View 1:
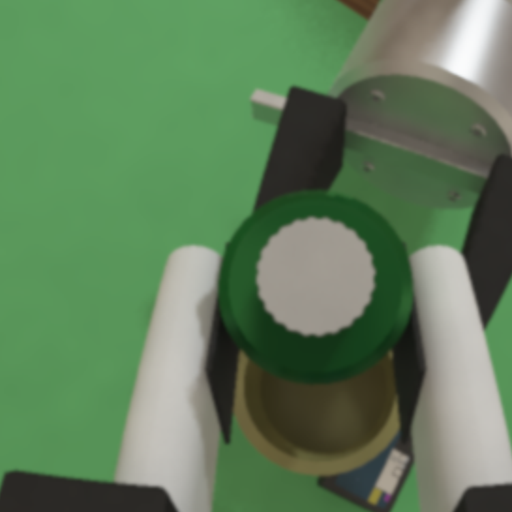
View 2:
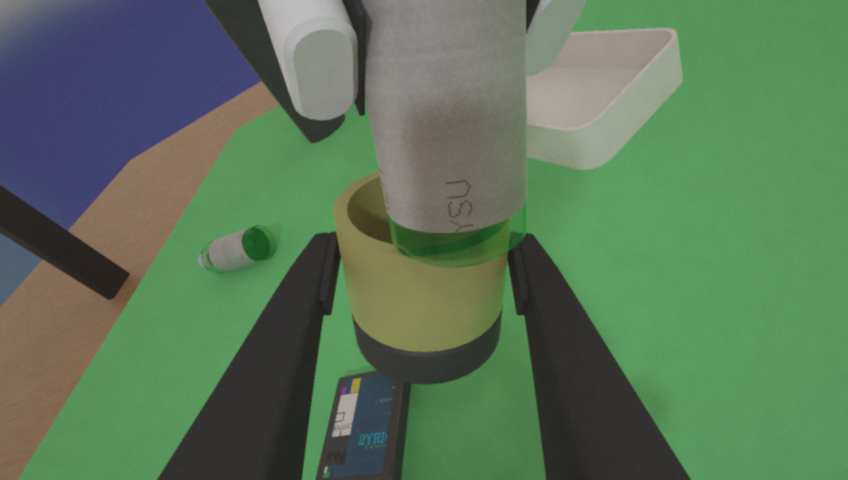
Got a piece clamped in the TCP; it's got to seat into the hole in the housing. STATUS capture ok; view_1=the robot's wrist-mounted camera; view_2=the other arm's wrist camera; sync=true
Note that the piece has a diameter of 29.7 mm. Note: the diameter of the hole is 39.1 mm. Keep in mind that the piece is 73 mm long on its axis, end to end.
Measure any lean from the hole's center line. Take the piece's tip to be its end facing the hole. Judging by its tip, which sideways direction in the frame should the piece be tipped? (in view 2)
Left

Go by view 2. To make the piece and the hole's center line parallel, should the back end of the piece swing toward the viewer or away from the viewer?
toward

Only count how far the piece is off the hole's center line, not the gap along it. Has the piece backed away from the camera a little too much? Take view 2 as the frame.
No

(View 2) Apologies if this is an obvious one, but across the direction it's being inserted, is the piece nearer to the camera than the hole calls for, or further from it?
nearer

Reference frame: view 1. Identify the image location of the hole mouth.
(319, 385)

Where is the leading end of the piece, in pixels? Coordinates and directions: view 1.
(315, 306)

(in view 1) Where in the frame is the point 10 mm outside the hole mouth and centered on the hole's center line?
(317, 384)

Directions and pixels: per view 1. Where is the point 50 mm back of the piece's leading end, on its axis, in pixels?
(315, 290)

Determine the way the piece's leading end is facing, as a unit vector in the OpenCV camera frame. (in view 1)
[0.00, 0.14, 0.99]

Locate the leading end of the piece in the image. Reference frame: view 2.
(459, 235)

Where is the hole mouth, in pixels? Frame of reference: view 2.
(422, 201)

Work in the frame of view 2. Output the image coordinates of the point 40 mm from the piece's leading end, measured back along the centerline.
(440, 41)

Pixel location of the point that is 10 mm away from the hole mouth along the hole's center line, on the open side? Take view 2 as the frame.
(420, 167)

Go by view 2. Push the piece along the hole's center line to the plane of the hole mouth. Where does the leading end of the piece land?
(459, 242)

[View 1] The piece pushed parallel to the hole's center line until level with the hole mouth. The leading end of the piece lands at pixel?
(316, 307)

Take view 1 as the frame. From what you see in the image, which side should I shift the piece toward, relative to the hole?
The right

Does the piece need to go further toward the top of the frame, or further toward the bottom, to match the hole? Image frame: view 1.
Further toward the bottom
